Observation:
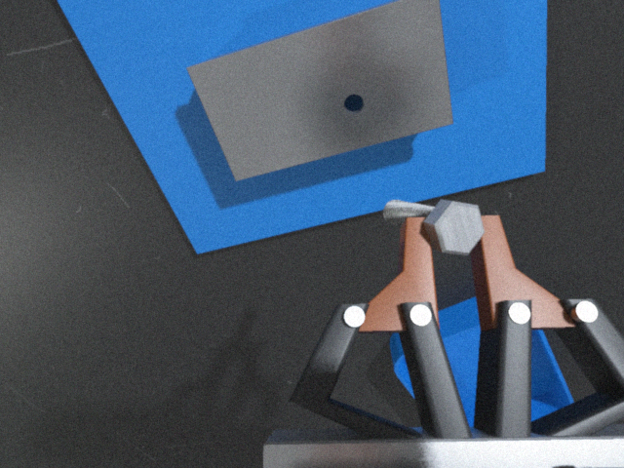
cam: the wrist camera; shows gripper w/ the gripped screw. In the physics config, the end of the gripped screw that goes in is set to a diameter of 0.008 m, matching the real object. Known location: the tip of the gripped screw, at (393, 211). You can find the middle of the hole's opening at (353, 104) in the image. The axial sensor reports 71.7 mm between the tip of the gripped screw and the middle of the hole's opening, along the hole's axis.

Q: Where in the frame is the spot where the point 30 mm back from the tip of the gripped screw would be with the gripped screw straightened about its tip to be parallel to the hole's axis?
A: (410, 270)

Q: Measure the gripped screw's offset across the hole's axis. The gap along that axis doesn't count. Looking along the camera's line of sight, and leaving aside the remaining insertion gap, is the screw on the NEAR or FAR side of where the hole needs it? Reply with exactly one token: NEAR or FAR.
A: FAR

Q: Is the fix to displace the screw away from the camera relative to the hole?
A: No

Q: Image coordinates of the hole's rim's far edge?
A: (356, 113)

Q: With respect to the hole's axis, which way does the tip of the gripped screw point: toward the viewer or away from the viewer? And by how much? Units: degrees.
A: away, 18.8°

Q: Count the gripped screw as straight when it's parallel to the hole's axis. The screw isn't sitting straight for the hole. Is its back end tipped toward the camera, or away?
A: Toward

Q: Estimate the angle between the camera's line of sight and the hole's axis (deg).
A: 17.8°

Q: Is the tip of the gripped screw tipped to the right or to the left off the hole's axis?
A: left

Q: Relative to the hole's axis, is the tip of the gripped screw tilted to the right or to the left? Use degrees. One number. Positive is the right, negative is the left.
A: -22.4

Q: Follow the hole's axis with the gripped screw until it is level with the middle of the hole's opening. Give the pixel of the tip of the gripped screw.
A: (371, 131)

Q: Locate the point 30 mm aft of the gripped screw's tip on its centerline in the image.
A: (446, 225)

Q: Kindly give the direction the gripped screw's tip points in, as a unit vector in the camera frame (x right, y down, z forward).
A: [-0.27, -0.15, 0.95]
